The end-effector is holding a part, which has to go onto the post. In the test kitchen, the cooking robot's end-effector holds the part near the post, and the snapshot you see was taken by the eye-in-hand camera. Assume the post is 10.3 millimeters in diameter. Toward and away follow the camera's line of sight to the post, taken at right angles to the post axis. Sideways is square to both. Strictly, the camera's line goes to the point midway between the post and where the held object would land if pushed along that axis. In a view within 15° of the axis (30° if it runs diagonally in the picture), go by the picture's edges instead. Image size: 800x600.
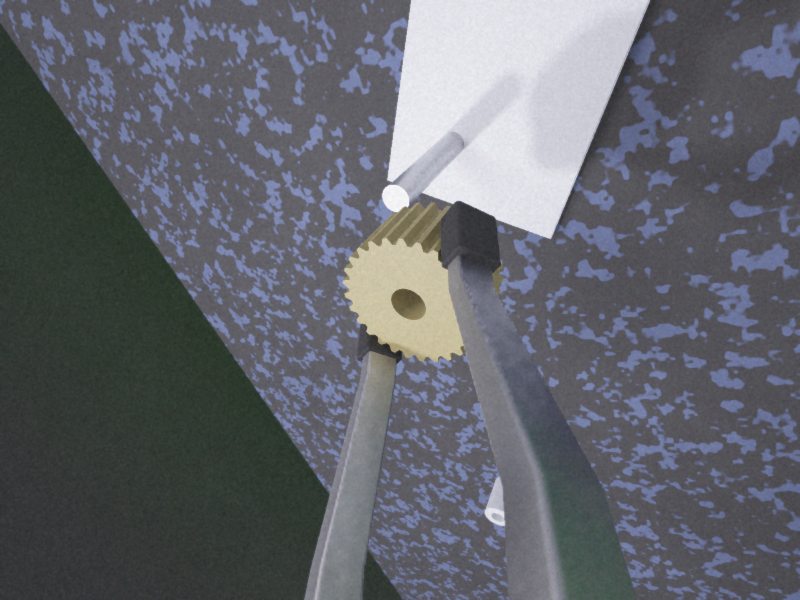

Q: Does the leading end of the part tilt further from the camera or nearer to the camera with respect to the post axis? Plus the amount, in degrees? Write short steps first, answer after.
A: If it were straight, the part would be seen about 39° from end-on
It's seen about 39° from end-on
Its rear end leans 39 - 39 = 0°
So: 0 degrees
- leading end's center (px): (437, 264)
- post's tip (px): (395, 198)
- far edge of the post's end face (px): (388, 208)
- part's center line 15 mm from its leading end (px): (419, 289)
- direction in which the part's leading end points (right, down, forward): [0.42, -0.56, 0.71]
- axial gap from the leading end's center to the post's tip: 15.4 mm
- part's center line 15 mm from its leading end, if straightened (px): (419, 289)
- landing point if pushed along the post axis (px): (453, 242)
